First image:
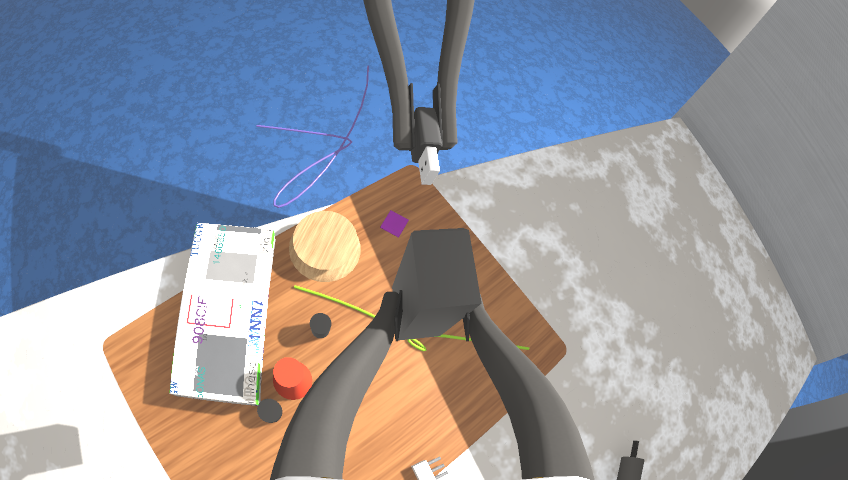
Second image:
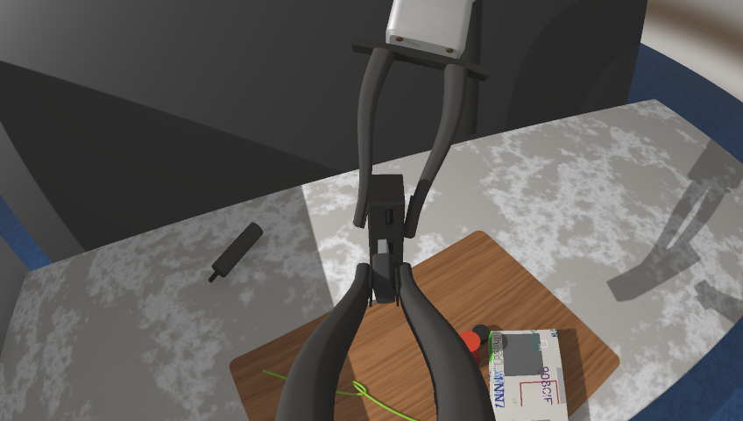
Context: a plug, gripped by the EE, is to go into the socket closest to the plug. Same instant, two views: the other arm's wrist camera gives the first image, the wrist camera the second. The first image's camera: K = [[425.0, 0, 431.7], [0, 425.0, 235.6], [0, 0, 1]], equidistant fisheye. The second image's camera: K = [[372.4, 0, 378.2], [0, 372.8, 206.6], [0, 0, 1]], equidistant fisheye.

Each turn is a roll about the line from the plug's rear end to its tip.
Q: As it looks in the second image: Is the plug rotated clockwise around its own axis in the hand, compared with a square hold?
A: no
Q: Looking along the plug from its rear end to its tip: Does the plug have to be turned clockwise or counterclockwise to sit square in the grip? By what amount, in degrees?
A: clockwise, 8°
